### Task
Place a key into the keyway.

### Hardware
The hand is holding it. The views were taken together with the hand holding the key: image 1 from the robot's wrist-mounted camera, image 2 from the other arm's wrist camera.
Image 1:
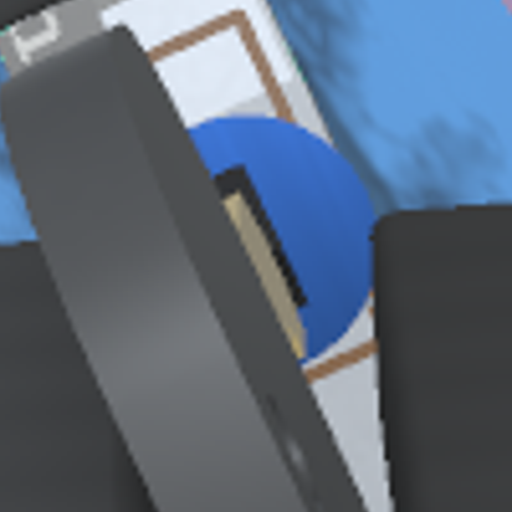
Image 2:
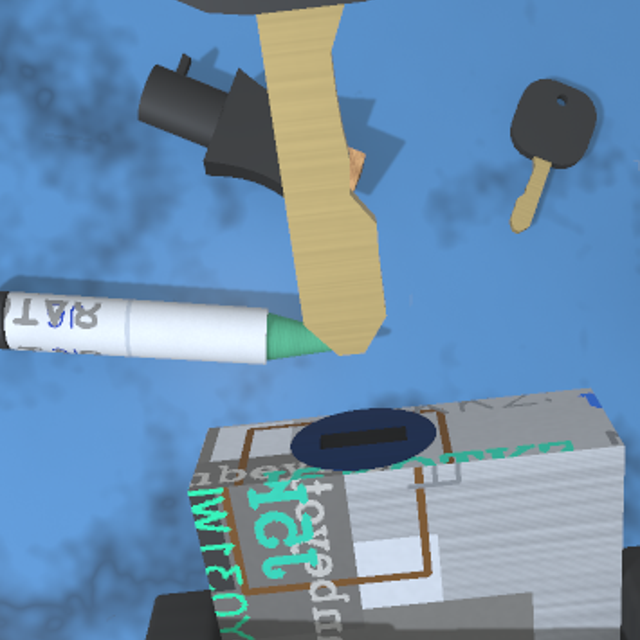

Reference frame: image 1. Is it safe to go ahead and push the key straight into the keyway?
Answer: Yes. It's lined up and straight, so slide it straight in.

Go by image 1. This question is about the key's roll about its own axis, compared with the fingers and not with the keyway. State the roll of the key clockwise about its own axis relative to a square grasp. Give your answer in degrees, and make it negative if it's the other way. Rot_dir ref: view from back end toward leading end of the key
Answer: -20
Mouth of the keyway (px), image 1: (246, 246)
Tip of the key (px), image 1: (246, 268)
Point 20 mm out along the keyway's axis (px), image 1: (248, 303)
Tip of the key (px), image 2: (351, 349)
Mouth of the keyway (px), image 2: (363, 437)
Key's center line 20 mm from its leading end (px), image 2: (319, 98)
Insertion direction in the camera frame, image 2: [0.10, 0.86, 0.50]
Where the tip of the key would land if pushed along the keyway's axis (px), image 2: (363, 437)
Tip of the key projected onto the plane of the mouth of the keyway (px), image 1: (246, 246)
